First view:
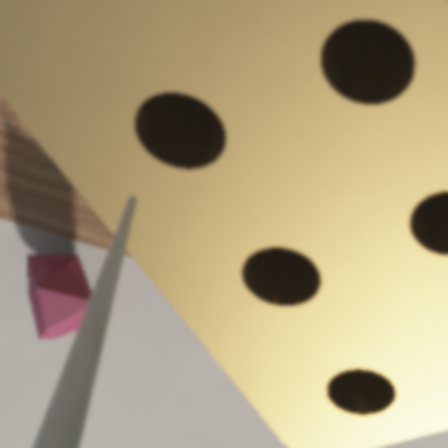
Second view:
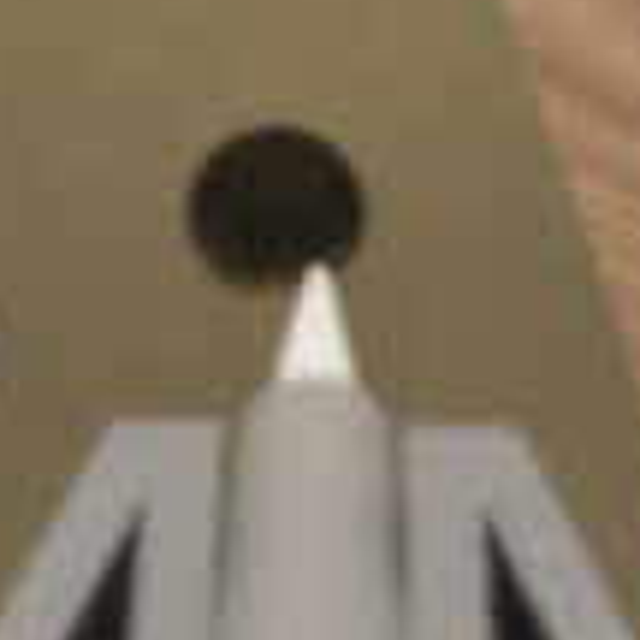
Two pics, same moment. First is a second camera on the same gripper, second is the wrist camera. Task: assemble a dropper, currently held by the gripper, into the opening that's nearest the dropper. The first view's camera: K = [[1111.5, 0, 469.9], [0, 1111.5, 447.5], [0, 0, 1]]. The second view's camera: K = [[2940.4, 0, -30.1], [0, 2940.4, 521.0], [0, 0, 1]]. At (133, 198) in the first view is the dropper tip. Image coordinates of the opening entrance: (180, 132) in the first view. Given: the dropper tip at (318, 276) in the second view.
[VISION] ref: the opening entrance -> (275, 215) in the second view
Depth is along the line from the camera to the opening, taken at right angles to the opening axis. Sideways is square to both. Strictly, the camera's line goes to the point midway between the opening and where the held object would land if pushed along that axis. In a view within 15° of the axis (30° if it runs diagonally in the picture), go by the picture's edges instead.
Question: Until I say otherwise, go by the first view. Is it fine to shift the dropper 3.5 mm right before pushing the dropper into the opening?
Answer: Yes. It's already straight, so go ahead.

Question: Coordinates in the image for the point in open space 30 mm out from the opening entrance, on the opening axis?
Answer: (141, 271)

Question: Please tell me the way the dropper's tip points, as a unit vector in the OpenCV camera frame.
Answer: [0.00, -0.77, 0.64]

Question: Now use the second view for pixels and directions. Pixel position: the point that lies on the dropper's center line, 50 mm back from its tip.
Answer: (314, 434)

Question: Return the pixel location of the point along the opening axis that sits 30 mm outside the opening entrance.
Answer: (267, 282)

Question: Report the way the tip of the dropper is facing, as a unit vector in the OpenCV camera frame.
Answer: [0.12, -0.24, 0.96]

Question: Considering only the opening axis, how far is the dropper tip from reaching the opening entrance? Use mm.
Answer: 17.3 mm

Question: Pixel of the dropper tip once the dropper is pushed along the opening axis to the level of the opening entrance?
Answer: (318, 238)

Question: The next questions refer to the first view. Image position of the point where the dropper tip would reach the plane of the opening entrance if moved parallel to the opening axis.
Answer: (156, 122)

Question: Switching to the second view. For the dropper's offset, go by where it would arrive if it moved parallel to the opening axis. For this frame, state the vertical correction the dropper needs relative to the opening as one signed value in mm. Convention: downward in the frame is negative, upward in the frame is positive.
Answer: +1.6 mm

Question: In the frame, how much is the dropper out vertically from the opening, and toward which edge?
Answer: 1.6 mm, toward the bottom edge
